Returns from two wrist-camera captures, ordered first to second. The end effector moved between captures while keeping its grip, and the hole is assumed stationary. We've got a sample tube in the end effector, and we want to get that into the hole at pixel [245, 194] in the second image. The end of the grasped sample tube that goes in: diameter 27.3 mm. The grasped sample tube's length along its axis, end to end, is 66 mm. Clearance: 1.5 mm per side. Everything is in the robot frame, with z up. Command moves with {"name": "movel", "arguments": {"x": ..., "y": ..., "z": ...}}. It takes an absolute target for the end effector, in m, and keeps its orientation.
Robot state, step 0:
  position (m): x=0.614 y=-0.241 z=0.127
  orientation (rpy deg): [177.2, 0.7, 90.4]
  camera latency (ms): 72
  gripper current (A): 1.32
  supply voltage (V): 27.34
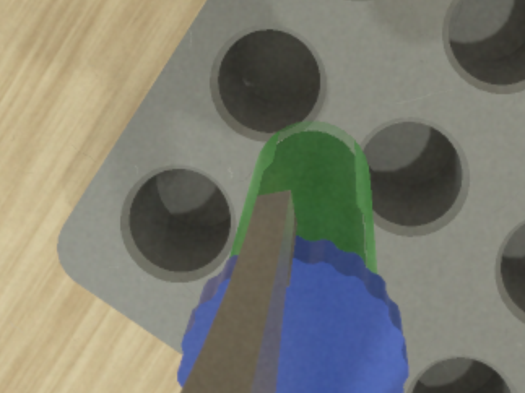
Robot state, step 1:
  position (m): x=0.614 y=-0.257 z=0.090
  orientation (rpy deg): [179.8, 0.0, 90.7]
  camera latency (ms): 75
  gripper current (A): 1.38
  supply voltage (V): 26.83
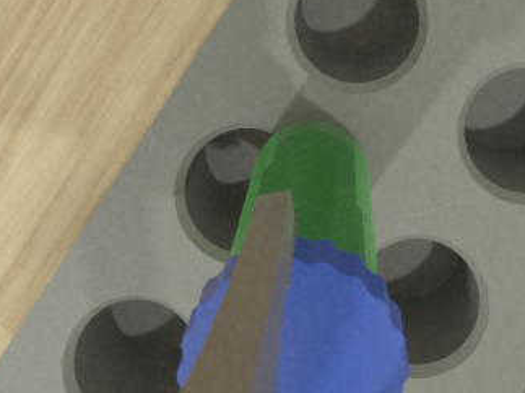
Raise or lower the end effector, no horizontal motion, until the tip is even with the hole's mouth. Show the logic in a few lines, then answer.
Now at x=0.614 y=-0.257 z=0.090
Move by x=0.000 y=0.000 z=-0.002
x: 0.614 + 0.000 = 0.614
y: -0.257 + 0.000 = -0.257
z: 0.090 - 0.002 = 0.088
Answer: {"name": "movel", "arguments": {"x": 0.614, "y": -0.257, "z": 0.088}}
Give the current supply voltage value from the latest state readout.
26.83 V
